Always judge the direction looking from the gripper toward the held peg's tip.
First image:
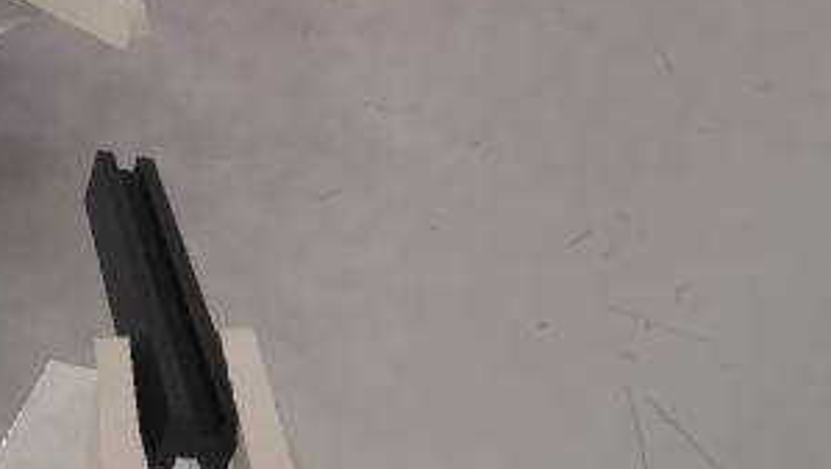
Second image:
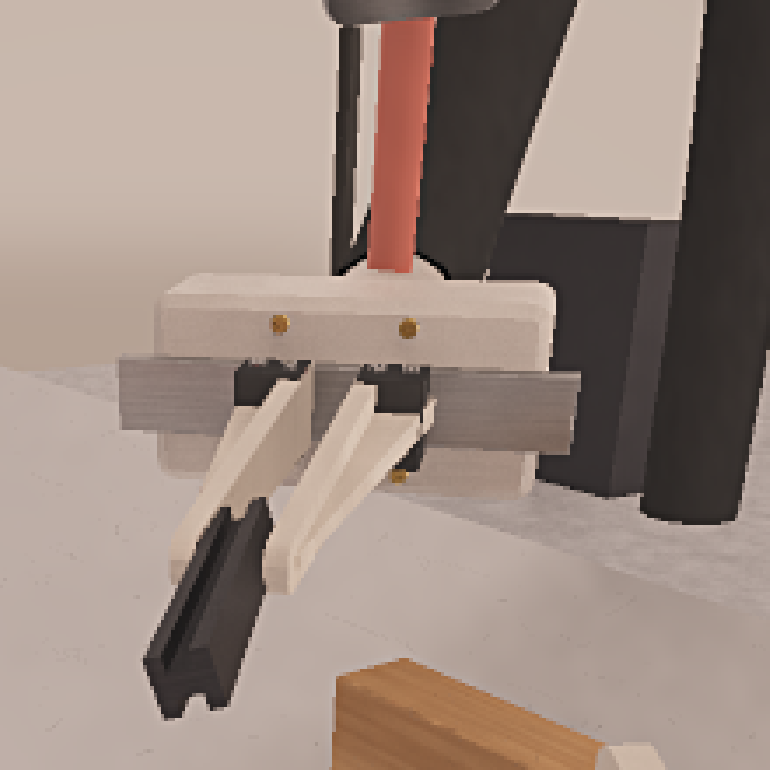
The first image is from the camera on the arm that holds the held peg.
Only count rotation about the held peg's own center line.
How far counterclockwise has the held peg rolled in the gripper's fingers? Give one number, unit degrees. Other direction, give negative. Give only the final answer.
-17.2
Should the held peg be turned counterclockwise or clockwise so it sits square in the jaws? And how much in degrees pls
Counterclockwise, 17.2 degrees
